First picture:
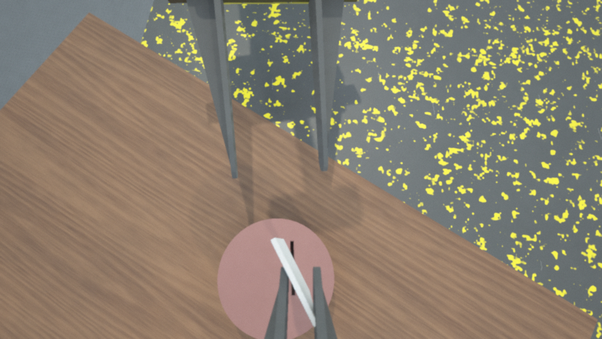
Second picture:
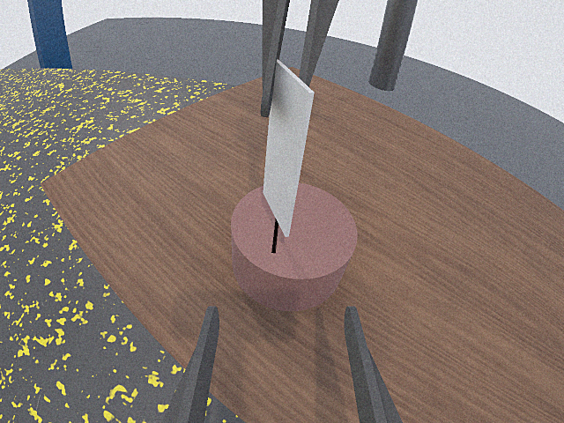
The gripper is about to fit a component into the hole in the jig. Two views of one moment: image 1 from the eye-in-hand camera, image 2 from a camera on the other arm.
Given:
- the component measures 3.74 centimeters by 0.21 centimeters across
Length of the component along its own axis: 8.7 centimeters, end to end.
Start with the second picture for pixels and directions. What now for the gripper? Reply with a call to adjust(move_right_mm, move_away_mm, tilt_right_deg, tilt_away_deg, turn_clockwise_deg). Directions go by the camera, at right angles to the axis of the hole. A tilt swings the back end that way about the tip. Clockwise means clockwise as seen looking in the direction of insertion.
adjust(2.0, 3.3, 0, 0, 26)
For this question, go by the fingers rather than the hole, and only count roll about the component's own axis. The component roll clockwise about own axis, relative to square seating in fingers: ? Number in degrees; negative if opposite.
-28
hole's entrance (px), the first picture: [292, 267]
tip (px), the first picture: [294, 264]
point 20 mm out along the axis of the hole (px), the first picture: [291, 270]
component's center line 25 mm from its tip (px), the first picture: [294, 268]
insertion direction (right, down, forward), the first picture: [-0.01, 0.22, 0.98]
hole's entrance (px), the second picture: [276, 229]
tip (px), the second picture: [275, 213]
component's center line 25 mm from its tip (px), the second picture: [278, 182]
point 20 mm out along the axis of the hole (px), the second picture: [279, 207]
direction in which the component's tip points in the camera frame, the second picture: [-0.10, 0.69, 0.72]
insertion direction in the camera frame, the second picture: [-0.11, 0.69, 0.72]
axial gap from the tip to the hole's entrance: 17.7 mm
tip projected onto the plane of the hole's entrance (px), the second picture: [272, 232]
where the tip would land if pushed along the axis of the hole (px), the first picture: [295, 262]
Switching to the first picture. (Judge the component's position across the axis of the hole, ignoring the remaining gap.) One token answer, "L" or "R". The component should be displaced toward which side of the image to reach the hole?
L
